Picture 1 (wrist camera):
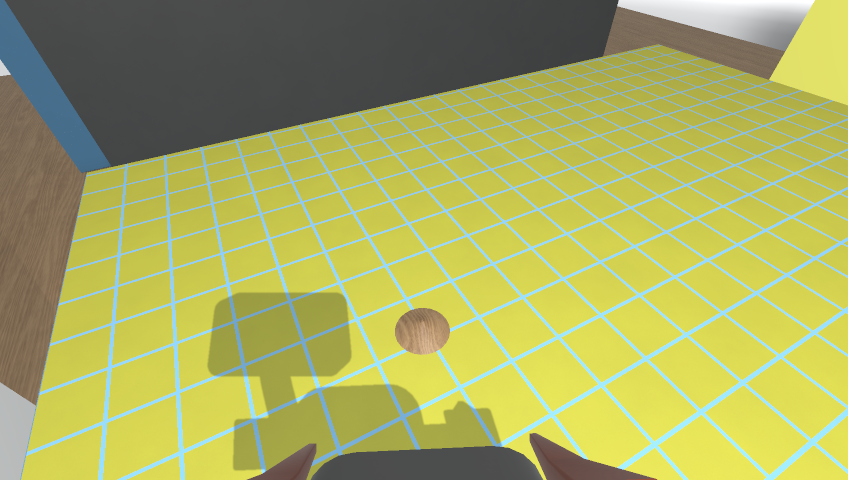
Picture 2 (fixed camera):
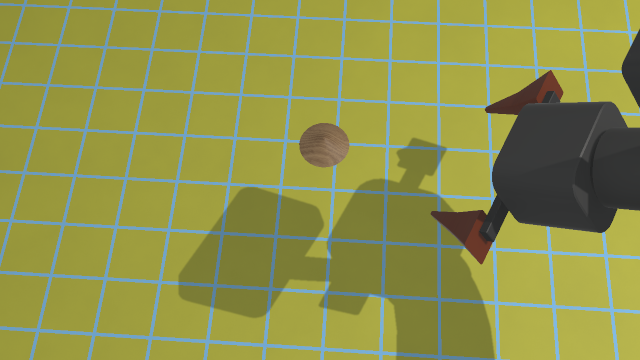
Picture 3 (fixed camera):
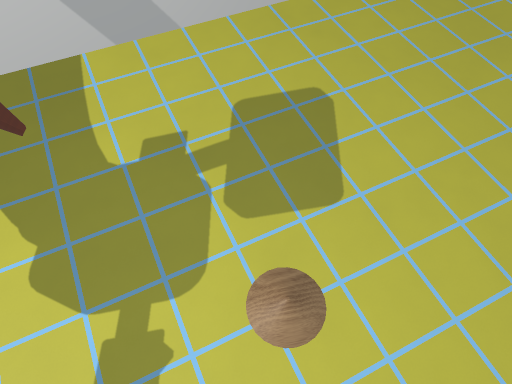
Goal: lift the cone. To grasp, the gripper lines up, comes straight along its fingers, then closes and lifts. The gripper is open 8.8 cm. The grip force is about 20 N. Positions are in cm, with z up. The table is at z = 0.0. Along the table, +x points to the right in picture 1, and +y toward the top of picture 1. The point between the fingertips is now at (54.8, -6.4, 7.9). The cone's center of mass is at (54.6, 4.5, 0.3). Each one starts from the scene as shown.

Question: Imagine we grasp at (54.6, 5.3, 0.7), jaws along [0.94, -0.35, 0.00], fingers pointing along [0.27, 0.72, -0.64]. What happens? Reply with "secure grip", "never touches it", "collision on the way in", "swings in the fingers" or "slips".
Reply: slips

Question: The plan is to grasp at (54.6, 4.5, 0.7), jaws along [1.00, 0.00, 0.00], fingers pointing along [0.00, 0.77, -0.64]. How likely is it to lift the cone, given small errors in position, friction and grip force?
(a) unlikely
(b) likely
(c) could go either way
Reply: a

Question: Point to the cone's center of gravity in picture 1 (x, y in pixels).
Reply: (422, 327)
